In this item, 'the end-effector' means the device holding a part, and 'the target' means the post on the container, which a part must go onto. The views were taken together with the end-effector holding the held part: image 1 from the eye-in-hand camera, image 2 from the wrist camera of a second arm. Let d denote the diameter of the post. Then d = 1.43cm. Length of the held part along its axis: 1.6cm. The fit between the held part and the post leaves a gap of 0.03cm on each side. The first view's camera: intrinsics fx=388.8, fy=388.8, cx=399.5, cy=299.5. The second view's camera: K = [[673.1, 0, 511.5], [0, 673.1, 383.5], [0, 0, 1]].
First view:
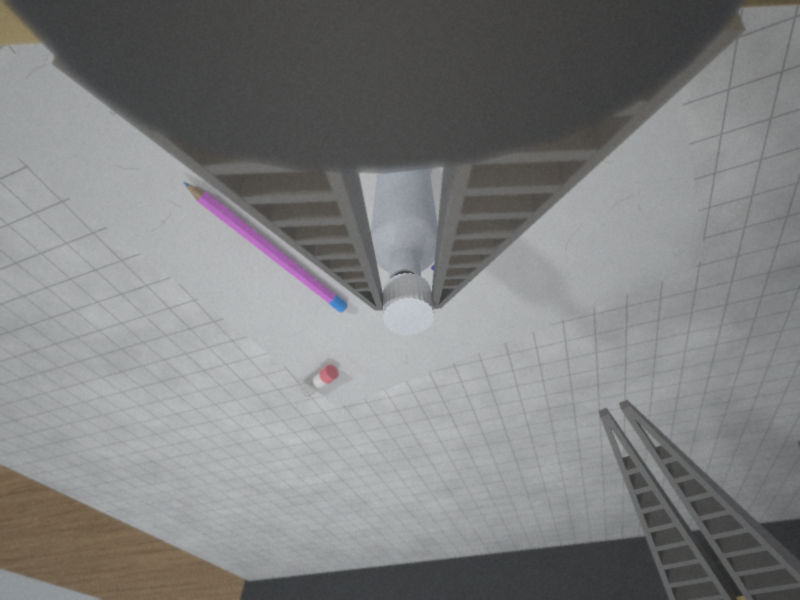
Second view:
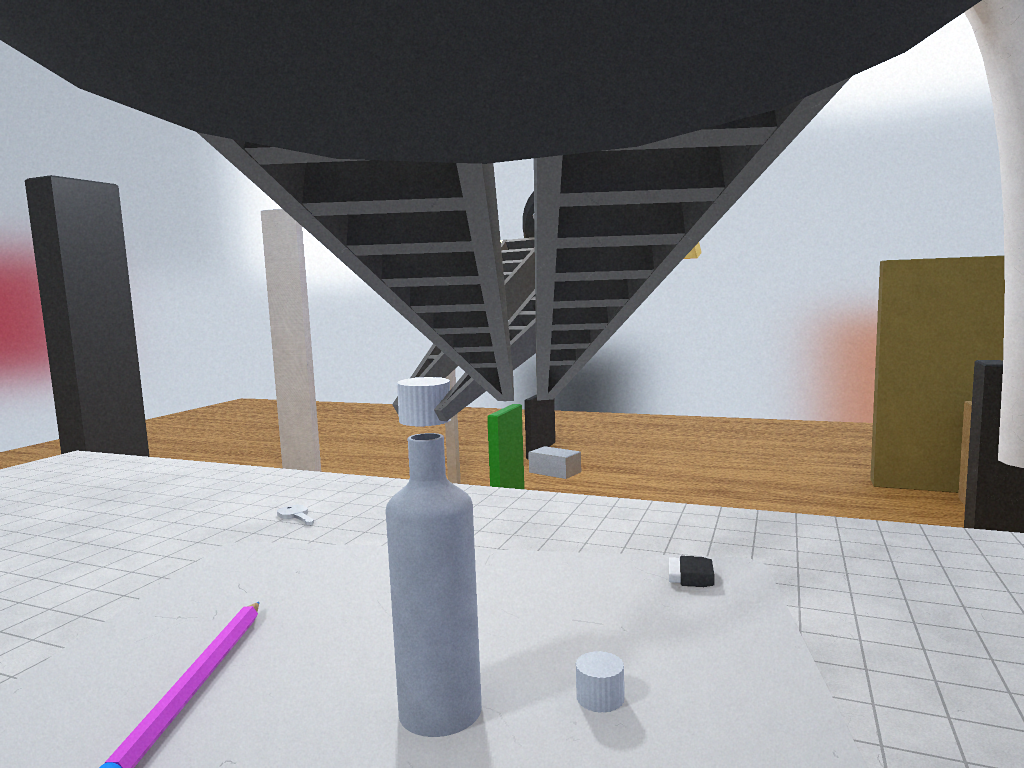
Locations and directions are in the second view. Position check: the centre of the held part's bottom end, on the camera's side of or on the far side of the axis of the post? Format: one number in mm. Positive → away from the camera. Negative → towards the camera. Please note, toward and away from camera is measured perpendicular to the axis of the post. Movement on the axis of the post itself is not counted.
-1
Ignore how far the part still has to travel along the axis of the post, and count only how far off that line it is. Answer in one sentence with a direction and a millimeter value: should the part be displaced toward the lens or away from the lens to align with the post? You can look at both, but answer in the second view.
It should be displaced 1 mm away from the lens.
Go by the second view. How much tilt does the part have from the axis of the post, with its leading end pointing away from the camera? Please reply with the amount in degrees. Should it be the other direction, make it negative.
+2
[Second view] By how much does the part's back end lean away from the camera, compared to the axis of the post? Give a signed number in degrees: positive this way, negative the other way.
-2
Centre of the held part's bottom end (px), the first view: [406, 291]
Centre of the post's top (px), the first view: [405, 281]
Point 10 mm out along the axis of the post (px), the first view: [405, 295]
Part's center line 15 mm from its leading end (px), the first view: [408, 316]
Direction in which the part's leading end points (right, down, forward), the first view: [-0.03, -0.66, 0.75]
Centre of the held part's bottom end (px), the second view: [425, 420]
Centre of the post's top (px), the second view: [425, 436]
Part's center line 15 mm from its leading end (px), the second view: [423, 383]
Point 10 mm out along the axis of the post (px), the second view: [424, 412]
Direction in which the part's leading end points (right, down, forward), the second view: [0.02, 0.98, 0.18]
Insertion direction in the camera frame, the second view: [0.03, 0.99, 0.14]
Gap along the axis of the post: 7 mm
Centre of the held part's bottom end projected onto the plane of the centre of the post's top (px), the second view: [426, 437]
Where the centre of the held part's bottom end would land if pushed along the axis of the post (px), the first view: [406, 282]
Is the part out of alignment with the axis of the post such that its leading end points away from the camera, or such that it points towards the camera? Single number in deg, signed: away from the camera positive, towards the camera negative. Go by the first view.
-1
